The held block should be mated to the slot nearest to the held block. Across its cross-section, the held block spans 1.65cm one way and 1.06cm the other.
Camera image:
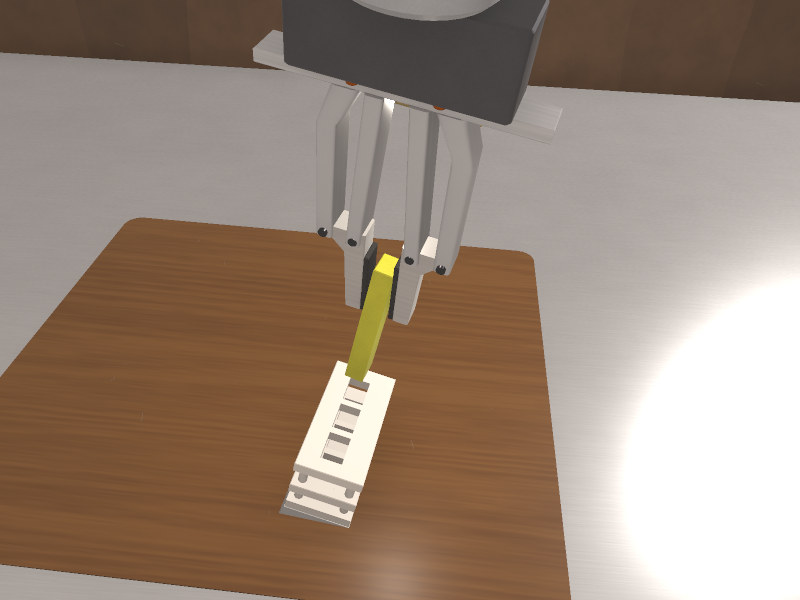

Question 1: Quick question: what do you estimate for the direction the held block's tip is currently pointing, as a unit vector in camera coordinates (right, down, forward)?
[-0.23, 0.73, 0.64]
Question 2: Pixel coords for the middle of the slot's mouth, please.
(356, 390)
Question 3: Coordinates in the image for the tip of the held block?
(358, 369)
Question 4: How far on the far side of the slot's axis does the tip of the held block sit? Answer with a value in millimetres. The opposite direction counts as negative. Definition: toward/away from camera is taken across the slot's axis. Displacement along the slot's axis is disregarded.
-2
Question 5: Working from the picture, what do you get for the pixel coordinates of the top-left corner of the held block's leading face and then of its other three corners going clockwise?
(355, 357), (370, 364), (361, 382), (345, 375)
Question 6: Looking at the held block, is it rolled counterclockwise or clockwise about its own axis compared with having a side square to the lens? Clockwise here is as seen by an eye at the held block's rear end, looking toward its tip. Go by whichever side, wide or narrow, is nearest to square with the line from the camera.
Clockwise
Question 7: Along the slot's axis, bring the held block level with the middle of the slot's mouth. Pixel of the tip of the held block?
(351, 392)
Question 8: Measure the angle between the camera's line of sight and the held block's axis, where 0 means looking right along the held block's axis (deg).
44 degrees
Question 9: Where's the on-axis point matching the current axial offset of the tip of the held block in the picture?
(363, 368)
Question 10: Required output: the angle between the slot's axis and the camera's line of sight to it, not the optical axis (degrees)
42 degrees
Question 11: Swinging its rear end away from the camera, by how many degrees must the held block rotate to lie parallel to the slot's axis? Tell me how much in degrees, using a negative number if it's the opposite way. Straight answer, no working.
0
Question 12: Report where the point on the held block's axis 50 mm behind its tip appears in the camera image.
(377, 304)
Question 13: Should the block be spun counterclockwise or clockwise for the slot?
Counterclockwise
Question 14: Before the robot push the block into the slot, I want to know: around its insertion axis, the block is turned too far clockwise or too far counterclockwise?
Too far clockwise
